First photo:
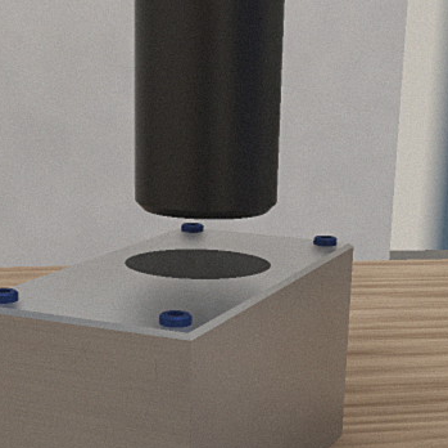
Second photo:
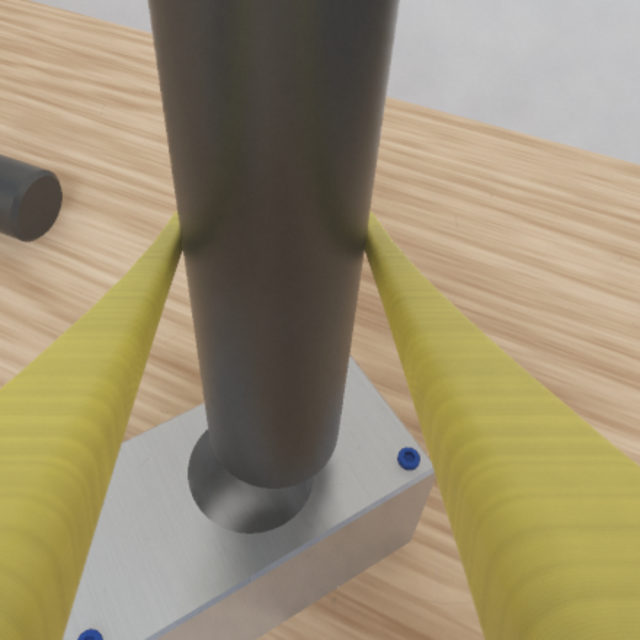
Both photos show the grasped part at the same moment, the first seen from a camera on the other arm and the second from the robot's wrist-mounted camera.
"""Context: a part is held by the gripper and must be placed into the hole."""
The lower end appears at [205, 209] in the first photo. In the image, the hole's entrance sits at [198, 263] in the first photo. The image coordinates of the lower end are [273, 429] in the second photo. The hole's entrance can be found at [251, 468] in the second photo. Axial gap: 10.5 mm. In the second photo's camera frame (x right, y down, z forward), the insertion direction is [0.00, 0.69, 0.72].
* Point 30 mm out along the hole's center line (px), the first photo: [200, 121]
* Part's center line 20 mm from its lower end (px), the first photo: [207, 115]
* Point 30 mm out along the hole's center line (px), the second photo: [248, 407]
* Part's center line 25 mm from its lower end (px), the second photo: [273, 373]
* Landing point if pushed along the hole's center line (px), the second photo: [273, 449]
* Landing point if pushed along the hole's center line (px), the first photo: [204, 256]

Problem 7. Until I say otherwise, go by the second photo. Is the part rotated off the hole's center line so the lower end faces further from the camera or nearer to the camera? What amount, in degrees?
0 degrees

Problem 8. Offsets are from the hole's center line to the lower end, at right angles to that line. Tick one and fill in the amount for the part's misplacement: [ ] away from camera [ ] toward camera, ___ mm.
Away from camera, 4.8 mm

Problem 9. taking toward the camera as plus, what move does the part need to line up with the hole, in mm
+4.8 mm

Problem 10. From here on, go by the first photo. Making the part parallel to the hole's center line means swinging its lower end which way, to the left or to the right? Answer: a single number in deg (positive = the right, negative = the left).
0

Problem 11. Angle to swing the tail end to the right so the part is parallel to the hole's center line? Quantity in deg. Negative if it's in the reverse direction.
0
